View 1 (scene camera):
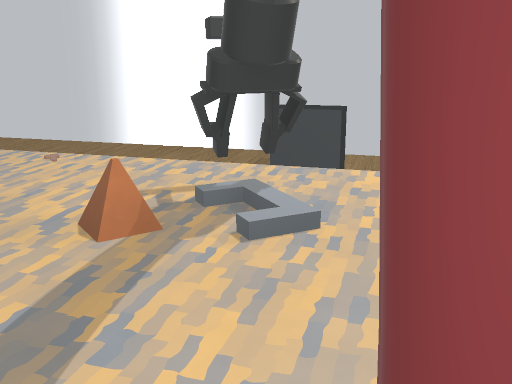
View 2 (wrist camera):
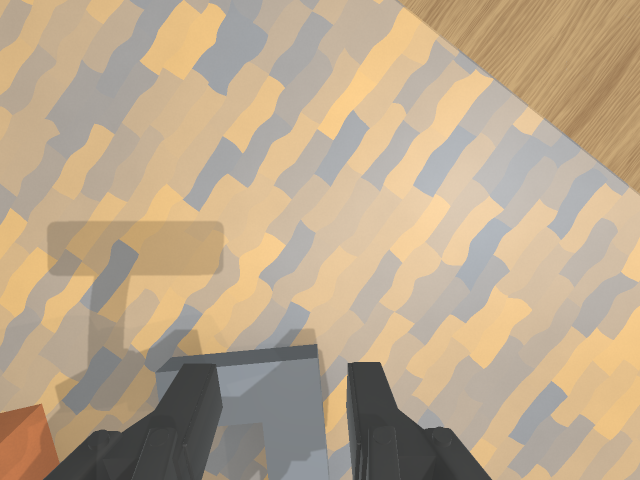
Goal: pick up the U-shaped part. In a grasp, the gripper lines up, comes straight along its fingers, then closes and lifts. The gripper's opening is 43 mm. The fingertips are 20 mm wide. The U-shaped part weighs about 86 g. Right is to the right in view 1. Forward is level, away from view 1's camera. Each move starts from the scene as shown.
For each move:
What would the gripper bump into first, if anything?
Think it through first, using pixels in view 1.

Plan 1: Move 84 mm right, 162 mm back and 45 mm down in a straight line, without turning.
Path of the gripper's tip: (243, 150) to (344, 242)
Height above the table: 48 mm to 2 mm
After 116 mm, a finger hits the U-shaped part at (270, 211).
Answer: The U-shaped part

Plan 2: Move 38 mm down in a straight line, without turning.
Path of the gripper's tip: (243, 150) to (244, 185)
Height above the table: 48 mm to 9 mm
After 28 mm, a finger hits the U-shaped part at (218, 183).
Answer: The U-shaped part

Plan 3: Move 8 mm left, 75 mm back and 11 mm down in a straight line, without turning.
Path of the gripper's tip: (243, 150) to (233, 176)
Height above the table: 48 mm to 36 mm
Nothing is in the way.
Answer: Nothing

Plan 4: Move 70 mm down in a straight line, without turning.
Path of the gripper's tip: (243, 150) to (244, 212)
Height above the table: 48 mm to -23 mm
After 28 mm, a finger hits the U-shaped part at (218, 183).
Answer: The U-shaped part
